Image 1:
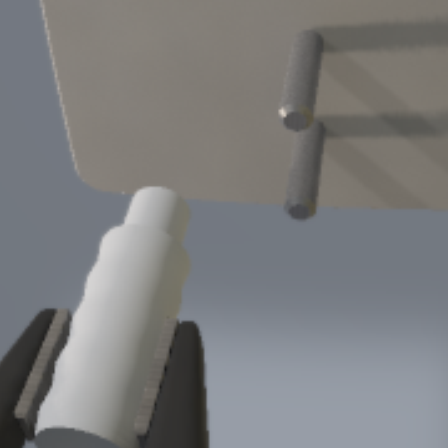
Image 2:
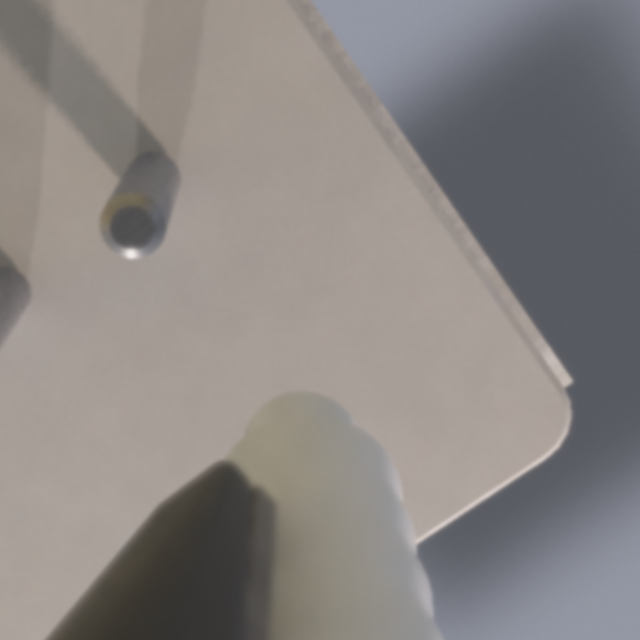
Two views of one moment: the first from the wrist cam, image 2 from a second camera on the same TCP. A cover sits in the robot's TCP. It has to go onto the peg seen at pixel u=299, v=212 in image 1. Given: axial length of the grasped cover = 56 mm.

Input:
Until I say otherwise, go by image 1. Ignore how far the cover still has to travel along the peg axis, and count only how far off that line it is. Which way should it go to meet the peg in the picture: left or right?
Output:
Right
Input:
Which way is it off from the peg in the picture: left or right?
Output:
Left
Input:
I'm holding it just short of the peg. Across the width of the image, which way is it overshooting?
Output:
To the left.
